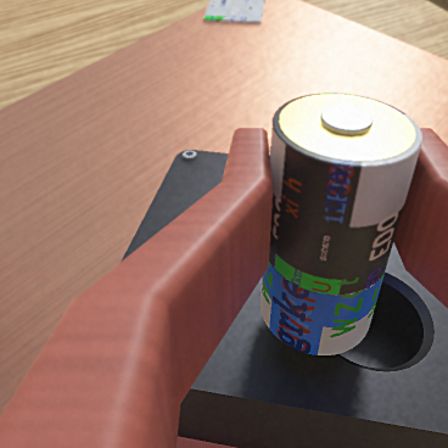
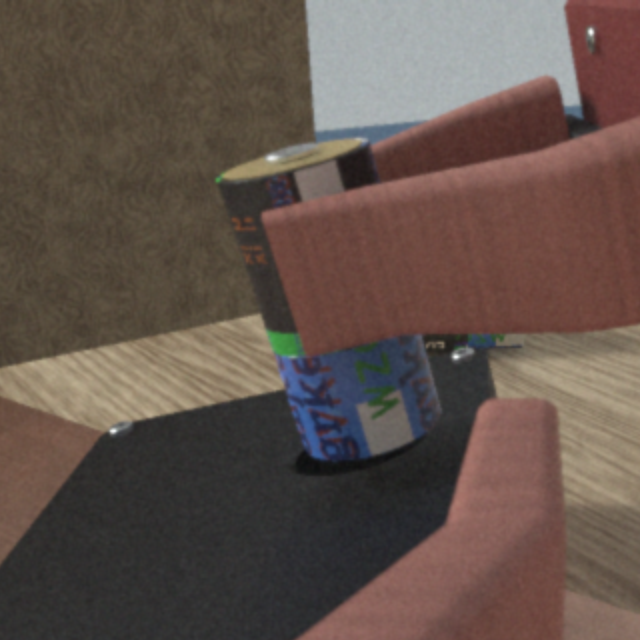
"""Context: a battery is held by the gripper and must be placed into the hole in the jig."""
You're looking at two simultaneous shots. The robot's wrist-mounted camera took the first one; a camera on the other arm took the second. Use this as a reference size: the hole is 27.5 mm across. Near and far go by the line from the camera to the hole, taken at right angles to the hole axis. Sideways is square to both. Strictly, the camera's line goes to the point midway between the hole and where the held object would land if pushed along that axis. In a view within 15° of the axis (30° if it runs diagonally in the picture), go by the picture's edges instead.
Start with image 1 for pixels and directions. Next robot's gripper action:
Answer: Move the battery 13 mm right and 9 mm to the far side. Then slide it straight in.
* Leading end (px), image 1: [314, 306]
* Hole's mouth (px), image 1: [368, 312]
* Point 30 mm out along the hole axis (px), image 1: [393, 224]
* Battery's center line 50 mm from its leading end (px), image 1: [345, 123]
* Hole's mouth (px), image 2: [358, 438]
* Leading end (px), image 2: [373, 428]
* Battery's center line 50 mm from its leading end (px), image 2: [292, 158]
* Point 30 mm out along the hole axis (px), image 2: [315, 297]
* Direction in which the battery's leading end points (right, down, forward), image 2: [0.21, 0.88, 0.43]
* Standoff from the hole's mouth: 7 mm
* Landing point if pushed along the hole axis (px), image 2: [383, 462]
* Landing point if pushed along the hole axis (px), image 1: [311, 325]
